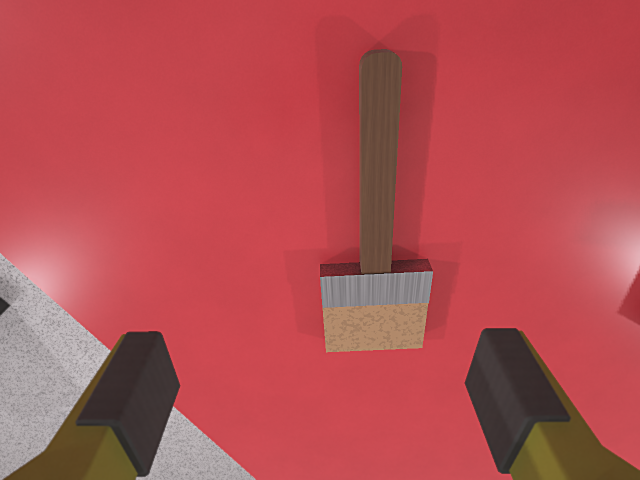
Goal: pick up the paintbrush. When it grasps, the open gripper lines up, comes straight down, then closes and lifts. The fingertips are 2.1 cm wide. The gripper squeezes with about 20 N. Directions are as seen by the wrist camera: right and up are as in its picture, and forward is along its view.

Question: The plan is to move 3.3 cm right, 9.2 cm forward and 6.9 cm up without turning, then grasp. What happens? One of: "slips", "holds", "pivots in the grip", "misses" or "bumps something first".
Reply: holds

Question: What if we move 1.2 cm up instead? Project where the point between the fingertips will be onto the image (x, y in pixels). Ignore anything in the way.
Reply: (322, 316)

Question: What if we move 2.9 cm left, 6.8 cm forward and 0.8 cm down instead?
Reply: (260, 329)

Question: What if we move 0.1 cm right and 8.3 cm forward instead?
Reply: (323, 306)

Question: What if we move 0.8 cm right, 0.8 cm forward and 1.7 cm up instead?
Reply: (346, 293)
